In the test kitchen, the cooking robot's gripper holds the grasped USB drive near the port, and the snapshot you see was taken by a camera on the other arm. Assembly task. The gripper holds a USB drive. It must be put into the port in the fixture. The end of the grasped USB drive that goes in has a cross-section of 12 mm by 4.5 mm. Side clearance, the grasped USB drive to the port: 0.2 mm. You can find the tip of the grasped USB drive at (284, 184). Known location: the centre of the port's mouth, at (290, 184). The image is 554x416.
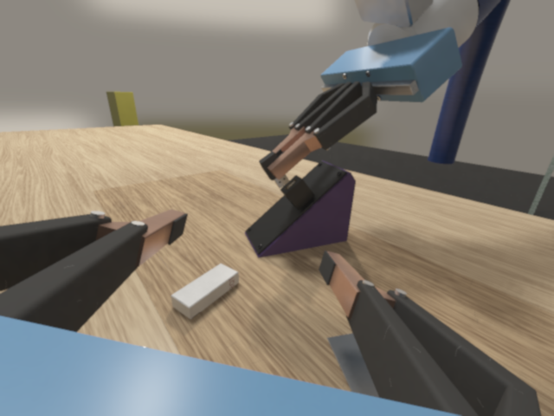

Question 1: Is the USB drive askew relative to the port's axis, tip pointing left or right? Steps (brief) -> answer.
Tip at (284, 184)
30 mm back along its center line: (268, 159)
If it were straight, that would be at (265, 161)
The difference has a component of 3.6 px right
At about 1.12 px/mm, that's 3.6 / 1.12 = 3.2 mm
Its back end leans asin(3.2 / 30) = 6° that way, so its tip points left
Answer: Left

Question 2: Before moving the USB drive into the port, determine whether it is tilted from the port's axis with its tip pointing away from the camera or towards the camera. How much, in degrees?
0 degrees

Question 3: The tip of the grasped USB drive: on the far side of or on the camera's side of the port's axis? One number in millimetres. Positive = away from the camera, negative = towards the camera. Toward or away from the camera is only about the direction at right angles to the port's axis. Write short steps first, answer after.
Tip at (284, 184), port at (290, 184)
Gap along the axis ≈ 4.8 mm
Pushed straight in, it lands at (286, 187)
Its miss has a component of 0.1 px towards the camera
Scale that way ≈ 0.51 px/mm
Offset = 0.1 / 0.51 = 0.2 mm
Answer: -0.2

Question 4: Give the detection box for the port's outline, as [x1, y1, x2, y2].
[285, 179, 296, 189]

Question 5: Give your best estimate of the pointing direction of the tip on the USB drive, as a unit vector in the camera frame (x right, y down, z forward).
[0.49, 0.70, 0.52]

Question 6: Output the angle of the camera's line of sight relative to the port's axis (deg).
61 degrees
